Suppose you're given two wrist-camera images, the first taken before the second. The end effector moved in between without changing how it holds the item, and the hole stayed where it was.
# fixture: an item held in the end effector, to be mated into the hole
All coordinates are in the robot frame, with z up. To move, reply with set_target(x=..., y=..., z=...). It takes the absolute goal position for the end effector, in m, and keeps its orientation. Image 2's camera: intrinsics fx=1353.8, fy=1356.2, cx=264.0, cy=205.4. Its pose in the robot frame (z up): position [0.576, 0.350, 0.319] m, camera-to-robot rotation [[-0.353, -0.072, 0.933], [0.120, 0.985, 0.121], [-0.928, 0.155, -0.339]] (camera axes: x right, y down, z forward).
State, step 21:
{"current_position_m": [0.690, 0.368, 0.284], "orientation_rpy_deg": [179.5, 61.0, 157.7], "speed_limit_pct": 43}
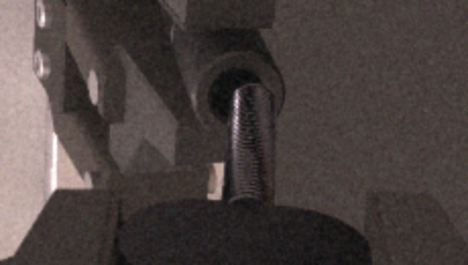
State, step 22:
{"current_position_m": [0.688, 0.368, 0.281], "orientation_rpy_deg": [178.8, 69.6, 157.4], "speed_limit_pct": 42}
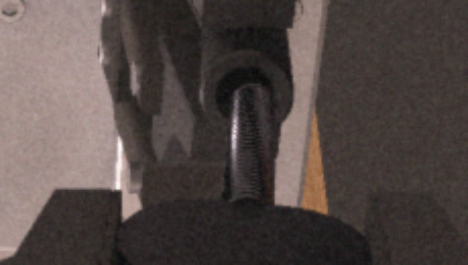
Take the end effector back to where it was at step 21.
set_target(x=0.690, y=0.368, z=0.284)

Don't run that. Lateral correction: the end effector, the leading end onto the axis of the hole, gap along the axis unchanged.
set_target(x=0.689, y=0.369, z=0.282)
